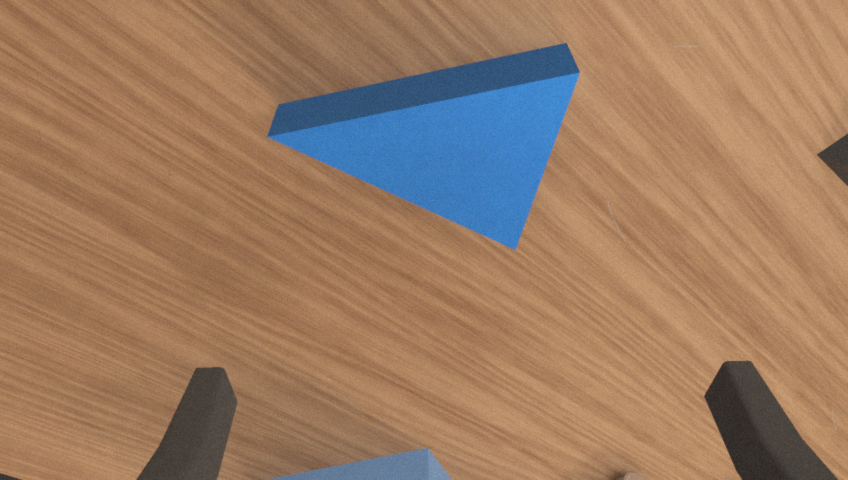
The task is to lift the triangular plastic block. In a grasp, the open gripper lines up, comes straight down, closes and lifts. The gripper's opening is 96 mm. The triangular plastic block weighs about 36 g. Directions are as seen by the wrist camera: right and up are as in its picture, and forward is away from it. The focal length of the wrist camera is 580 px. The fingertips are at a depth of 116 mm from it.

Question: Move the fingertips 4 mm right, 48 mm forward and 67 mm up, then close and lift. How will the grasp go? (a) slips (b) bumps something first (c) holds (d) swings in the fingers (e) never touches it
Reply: b

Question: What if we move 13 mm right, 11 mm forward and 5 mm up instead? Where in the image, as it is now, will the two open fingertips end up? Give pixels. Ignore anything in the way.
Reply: (310, 350) and (748, 345)

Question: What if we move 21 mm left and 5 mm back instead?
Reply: (112, 392) and (615, 386)
